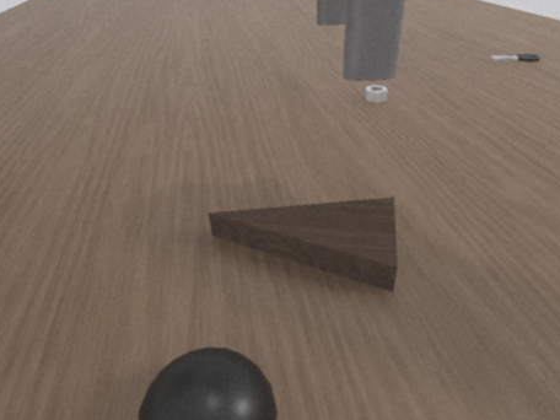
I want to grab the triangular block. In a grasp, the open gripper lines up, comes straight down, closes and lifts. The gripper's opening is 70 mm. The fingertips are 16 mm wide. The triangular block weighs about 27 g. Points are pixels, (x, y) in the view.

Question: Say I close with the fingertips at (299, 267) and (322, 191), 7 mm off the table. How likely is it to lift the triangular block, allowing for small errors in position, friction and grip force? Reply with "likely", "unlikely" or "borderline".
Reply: likely
